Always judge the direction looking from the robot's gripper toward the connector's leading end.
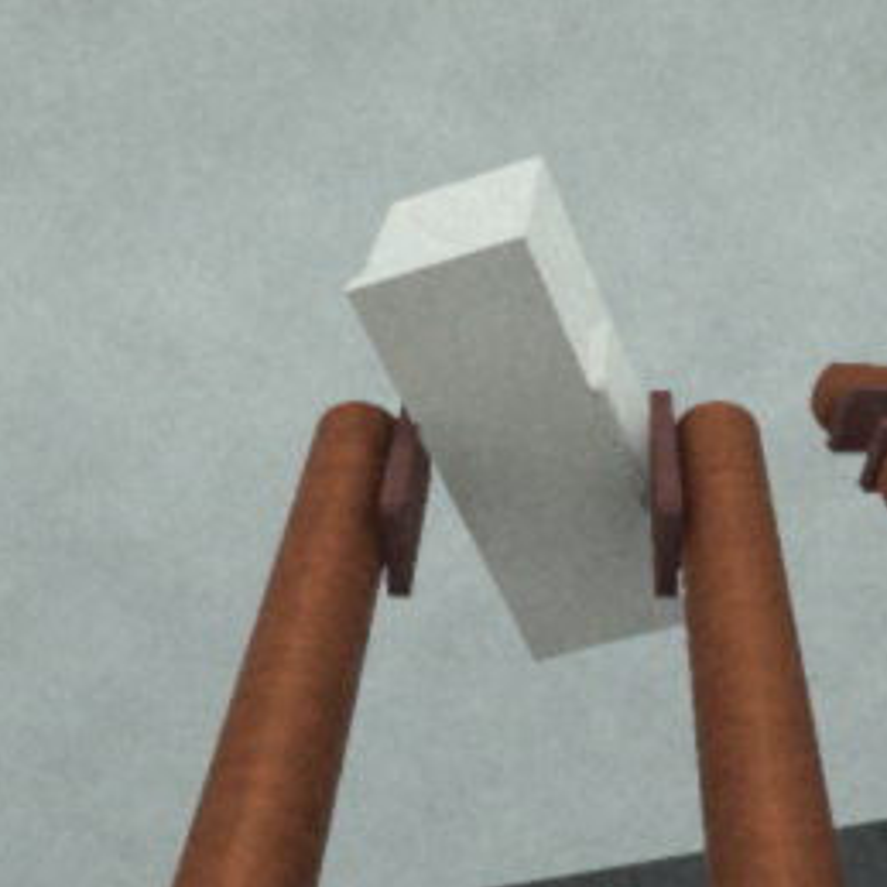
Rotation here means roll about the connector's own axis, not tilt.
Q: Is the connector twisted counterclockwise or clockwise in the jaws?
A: counterclockwise
